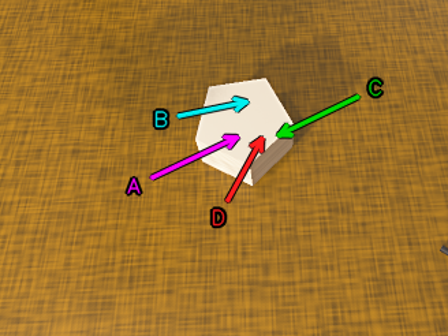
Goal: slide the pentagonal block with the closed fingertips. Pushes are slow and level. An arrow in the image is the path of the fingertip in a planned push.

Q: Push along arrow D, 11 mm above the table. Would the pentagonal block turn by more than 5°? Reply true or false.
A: true

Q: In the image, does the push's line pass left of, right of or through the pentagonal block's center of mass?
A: Right of it

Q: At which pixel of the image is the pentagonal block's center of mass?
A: (244, 129)

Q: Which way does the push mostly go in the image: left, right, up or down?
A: up

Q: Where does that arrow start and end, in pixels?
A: From (227, 200) to (261, 138)
